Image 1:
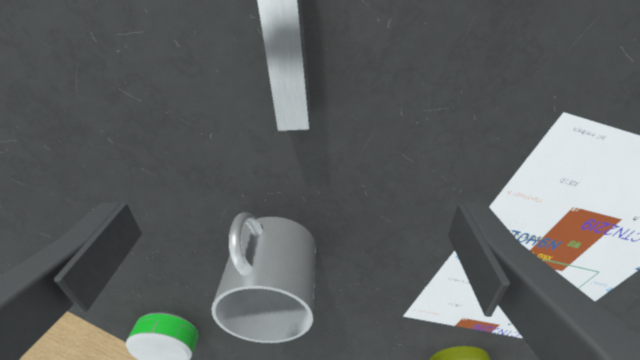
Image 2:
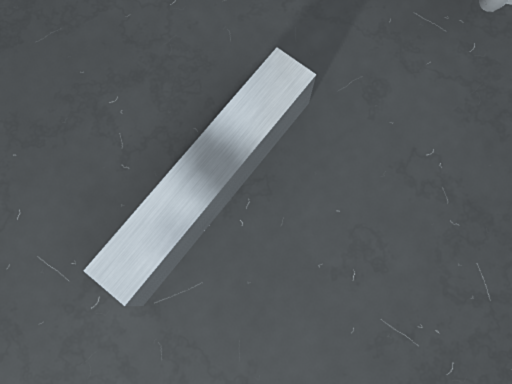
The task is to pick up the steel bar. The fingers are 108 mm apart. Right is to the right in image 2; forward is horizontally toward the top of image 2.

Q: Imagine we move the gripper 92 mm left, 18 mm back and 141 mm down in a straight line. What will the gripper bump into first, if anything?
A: The steel bar
